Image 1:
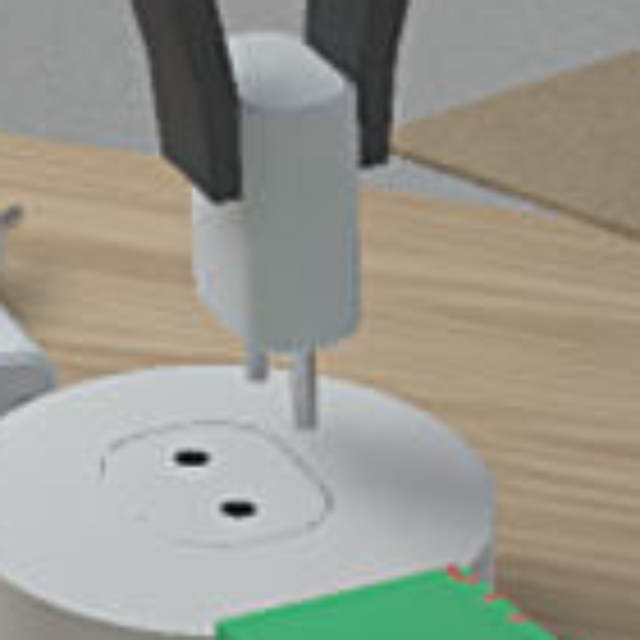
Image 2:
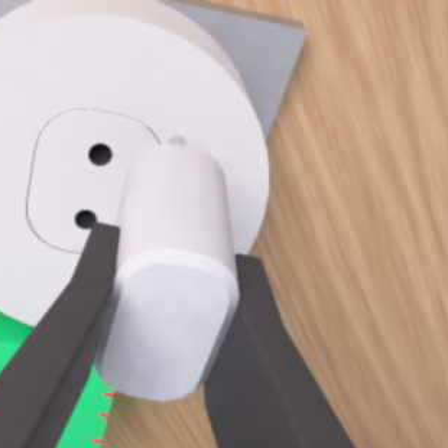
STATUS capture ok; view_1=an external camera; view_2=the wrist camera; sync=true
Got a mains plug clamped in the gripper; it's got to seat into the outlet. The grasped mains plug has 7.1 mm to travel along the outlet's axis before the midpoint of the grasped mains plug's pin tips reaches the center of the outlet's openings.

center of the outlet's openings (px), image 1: (214, 483)
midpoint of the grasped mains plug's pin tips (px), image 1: (281, 402)
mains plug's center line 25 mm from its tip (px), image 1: (277, 274)
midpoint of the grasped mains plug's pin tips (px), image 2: (166, 178)
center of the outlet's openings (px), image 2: (92, 188)
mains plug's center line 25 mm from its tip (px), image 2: (165, 229)
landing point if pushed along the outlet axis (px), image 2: (165, 166)
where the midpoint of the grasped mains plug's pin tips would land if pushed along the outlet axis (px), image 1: (279, 438)

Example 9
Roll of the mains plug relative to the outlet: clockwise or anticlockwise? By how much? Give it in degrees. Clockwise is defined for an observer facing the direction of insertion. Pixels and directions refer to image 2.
0°

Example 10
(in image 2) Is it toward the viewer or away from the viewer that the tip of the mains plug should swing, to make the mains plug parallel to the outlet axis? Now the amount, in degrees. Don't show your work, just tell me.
1° toward

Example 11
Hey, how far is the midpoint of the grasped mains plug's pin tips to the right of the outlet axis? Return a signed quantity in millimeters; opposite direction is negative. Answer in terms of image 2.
+18.8

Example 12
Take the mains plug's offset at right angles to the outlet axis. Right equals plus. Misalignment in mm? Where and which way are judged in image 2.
18.8 mm

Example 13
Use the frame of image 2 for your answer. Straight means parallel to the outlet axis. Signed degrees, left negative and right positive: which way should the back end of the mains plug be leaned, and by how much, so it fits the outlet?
+4°

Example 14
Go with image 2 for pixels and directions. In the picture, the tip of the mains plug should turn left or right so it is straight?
left

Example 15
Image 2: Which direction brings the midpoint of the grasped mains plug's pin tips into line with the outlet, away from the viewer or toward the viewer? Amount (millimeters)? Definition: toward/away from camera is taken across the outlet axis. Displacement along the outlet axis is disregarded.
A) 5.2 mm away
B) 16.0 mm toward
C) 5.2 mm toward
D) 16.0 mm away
A
